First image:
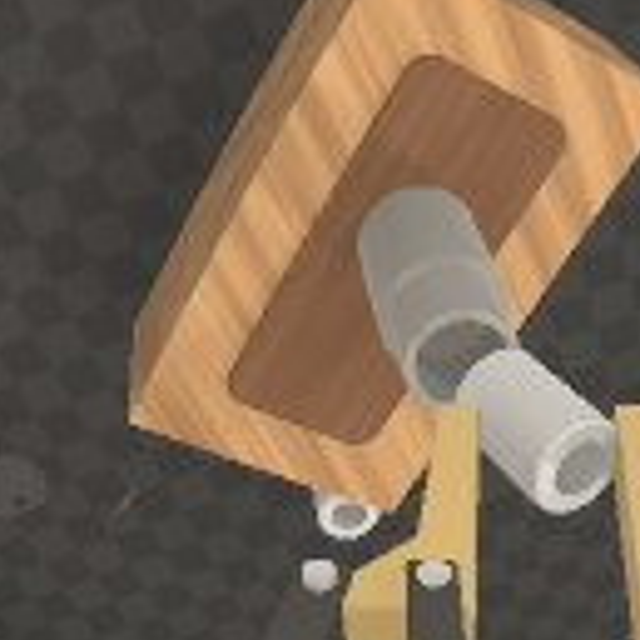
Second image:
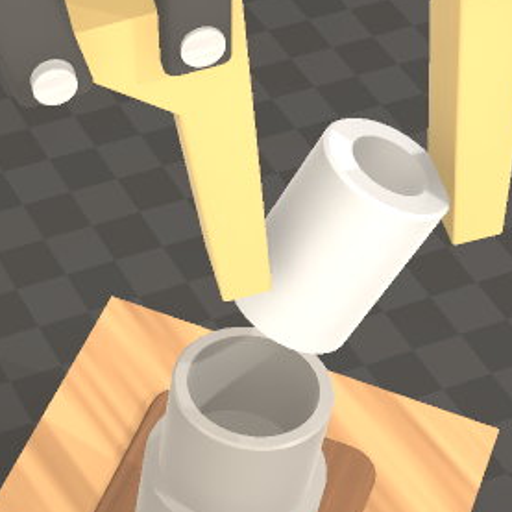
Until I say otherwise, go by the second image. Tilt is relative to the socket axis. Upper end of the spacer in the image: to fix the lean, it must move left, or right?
left

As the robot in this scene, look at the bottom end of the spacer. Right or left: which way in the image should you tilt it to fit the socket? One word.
right

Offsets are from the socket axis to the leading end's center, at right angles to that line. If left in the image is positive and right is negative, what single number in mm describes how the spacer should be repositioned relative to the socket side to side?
+2 mm

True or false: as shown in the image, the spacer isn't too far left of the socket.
True

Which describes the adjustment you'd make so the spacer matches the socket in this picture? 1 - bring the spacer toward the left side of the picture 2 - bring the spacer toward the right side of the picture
1

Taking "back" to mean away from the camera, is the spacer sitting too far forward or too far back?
too far back

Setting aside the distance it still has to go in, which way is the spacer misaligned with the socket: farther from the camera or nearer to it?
Farther

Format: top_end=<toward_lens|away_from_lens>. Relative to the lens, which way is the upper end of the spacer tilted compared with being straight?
top_end=away_from_lens

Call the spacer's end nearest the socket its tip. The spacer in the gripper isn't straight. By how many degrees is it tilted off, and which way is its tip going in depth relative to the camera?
8°, tip toward the camera
